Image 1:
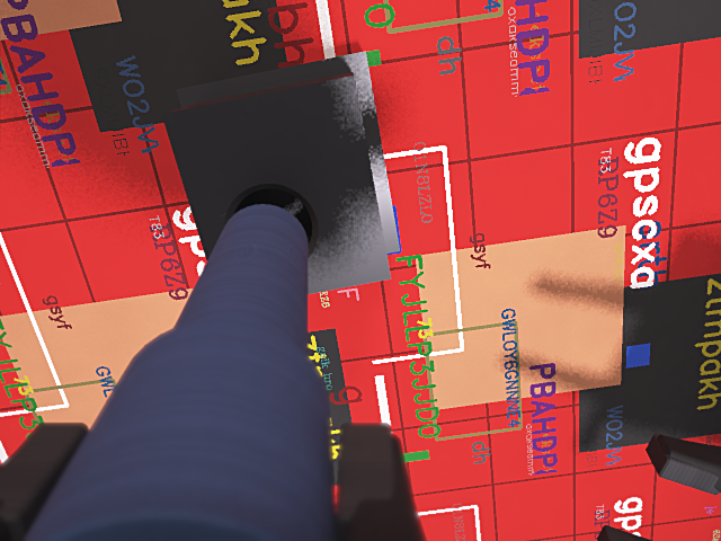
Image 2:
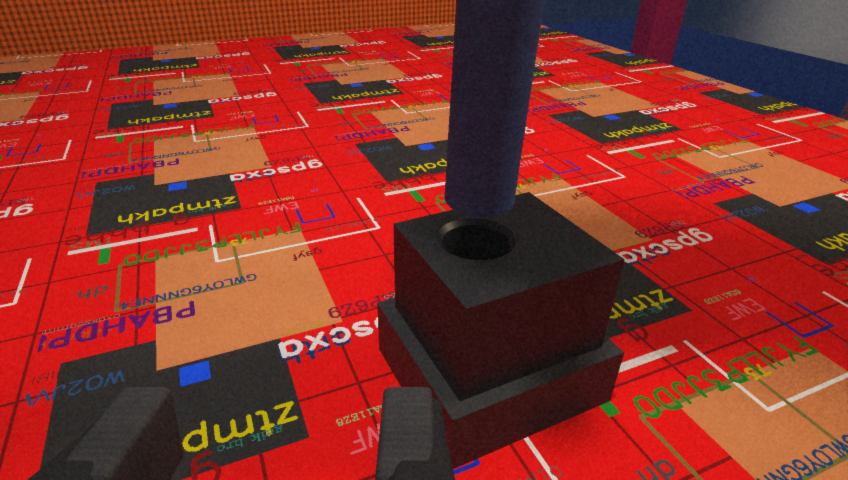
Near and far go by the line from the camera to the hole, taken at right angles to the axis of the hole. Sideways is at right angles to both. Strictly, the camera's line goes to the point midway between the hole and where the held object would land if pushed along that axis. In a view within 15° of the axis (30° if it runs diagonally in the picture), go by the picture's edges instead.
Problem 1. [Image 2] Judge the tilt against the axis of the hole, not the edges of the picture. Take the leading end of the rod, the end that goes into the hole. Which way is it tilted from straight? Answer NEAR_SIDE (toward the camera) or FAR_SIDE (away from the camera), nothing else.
FAR_SIDE
